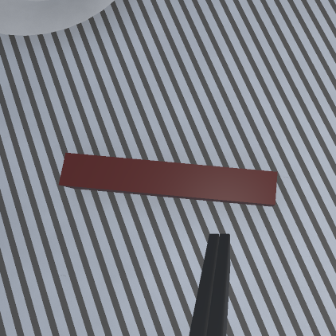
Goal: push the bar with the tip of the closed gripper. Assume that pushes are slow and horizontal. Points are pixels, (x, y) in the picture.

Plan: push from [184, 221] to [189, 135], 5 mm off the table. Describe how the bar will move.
It slides, and turns counterclockwise by about 40° (seen from above).
